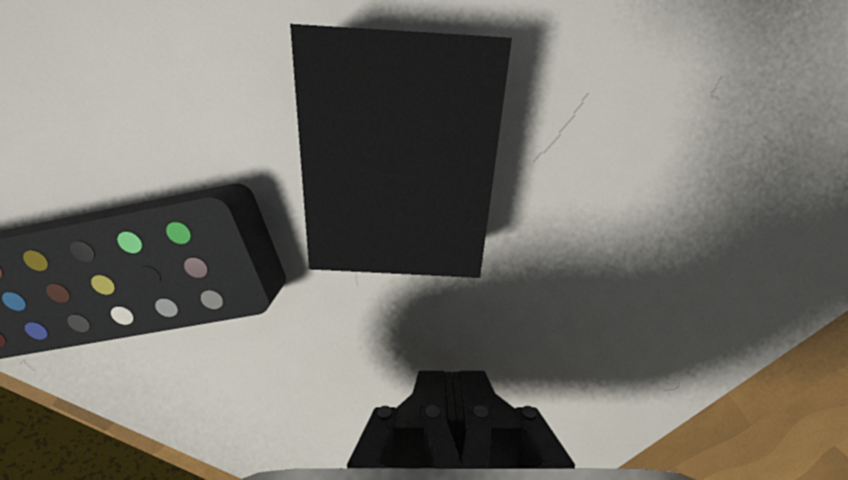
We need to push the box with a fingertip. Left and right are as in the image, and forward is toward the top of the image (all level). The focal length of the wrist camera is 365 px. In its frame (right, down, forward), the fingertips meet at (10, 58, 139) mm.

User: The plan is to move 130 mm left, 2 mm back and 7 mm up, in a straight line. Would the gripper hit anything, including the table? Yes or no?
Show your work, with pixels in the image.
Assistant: Path of the gripper's tip: (451, 391) to (95, 411)
Height above the table: 14 mm to 21 mm
Nothing is in the way.
Answer: No

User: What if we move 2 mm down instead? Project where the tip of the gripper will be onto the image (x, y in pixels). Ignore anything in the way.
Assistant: (450, 387)

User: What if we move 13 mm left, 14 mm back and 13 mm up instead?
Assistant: (416, 448)

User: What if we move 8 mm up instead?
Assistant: (452, 409)

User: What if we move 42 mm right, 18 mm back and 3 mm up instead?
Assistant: (557, 433)
